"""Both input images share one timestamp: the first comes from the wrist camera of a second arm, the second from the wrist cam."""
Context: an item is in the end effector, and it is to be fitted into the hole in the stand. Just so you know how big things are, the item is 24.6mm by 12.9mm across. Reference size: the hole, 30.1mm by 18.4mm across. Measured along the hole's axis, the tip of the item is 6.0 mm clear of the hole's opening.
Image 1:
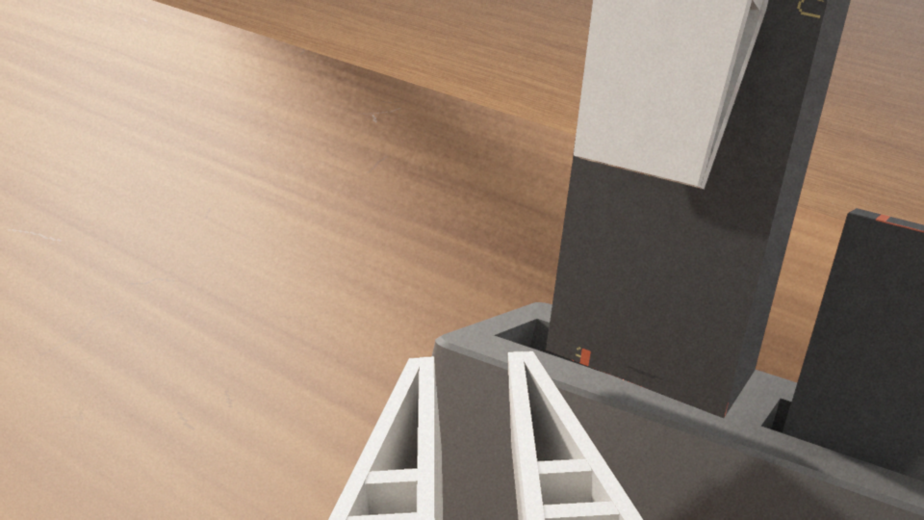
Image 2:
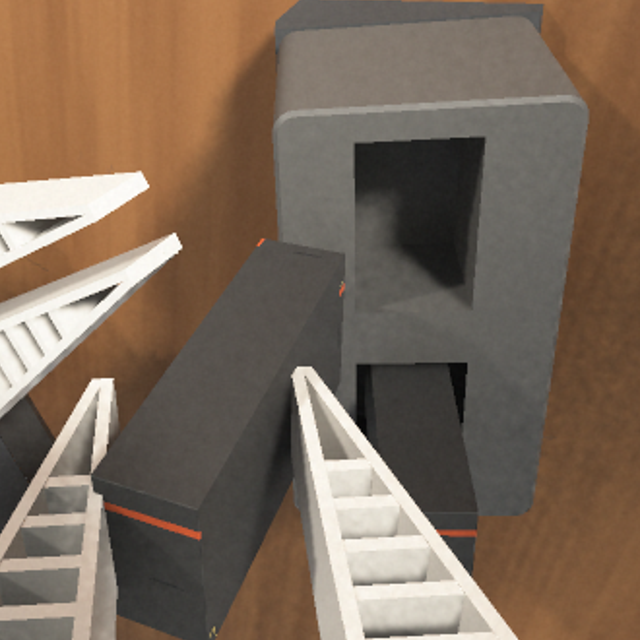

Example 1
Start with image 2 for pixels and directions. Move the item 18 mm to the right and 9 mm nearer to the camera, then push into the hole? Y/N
No. Swing the item's back end 19° to the right, pivoting on its leading end. Twist it 3° anticlockwise, as seen from its back end. Then make that move, and guide it straight in.
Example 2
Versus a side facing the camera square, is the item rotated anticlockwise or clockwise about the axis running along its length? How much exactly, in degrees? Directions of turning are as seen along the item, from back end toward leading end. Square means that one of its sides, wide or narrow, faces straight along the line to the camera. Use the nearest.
anticlockwise, 23°
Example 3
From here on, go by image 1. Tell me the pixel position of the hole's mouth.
(605, 356)
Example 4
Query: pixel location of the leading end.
(650, 360)
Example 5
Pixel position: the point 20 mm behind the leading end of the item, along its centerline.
(676, 226)
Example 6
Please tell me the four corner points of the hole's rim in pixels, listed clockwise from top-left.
(493, 335), (536, 318), (713, 376), (686, 401)
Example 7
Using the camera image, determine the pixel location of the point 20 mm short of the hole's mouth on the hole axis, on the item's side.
(637, 229)
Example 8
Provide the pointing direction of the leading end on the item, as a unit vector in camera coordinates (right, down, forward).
[-0.08, 0.87, 0.48]
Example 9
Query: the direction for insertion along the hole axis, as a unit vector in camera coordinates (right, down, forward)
[-0.22, 0.96, 0.19]
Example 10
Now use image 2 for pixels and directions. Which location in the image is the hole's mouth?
(416, 231)
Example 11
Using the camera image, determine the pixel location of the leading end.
(302, 312)
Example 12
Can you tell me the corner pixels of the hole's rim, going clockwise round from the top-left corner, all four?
(354, 143), (485, 136), (471, 310), (355, 313)
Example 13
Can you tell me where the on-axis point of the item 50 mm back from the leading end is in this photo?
(159, 554)
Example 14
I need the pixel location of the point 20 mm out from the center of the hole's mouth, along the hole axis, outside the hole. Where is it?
(431, 305)
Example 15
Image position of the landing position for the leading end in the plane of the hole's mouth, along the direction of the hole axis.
(303, 291)
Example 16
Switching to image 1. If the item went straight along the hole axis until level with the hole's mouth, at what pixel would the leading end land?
(639, 402)
